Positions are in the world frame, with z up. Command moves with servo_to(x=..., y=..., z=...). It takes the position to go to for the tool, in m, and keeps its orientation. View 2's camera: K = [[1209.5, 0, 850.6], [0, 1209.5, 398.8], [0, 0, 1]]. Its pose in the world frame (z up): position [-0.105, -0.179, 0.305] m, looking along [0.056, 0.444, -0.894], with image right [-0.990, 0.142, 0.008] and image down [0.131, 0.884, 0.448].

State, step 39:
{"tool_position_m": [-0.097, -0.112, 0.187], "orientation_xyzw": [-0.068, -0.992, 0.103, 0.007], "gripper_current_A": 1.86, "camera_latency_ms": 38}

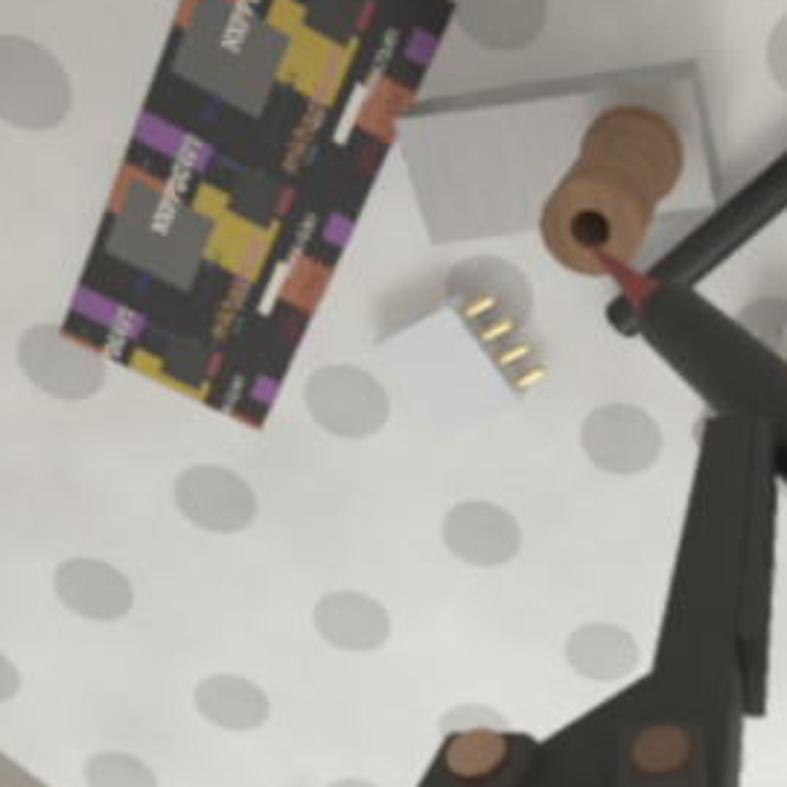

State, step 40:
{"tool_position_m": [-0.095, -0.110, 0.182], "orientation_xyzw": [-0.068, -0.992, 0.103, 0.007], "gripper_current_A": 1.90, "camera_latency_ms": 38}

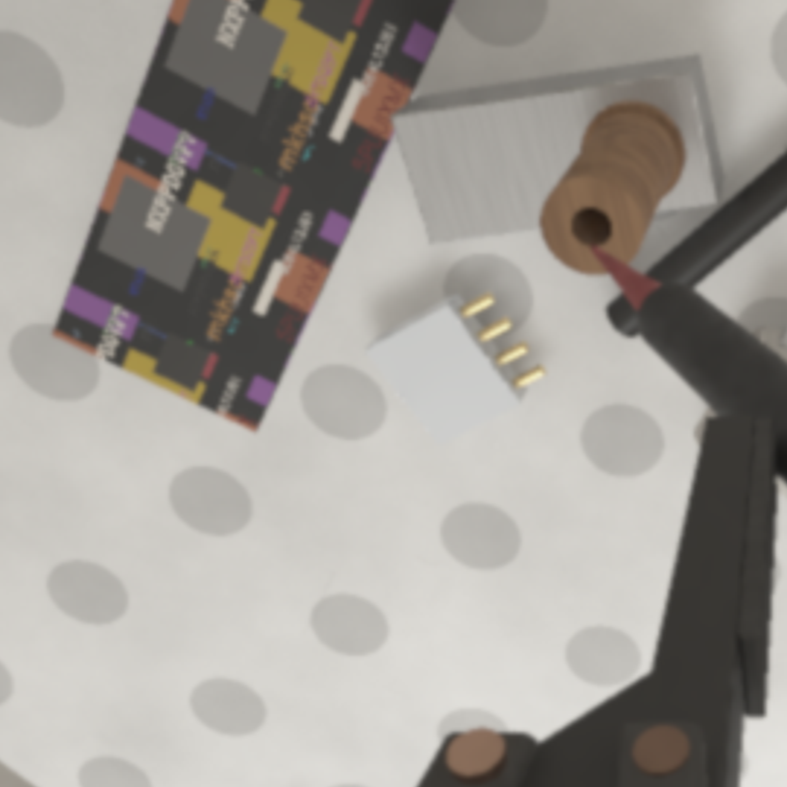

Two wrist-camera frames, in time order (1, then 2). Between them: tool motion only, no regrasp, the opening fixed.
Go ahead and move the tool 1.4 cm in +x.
servo_to(x=-0.081, y=-0.110, z=0.182)
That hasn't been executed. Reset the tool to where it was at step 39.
servo_to(x=-0.097, y=-0.112, z=0.187)
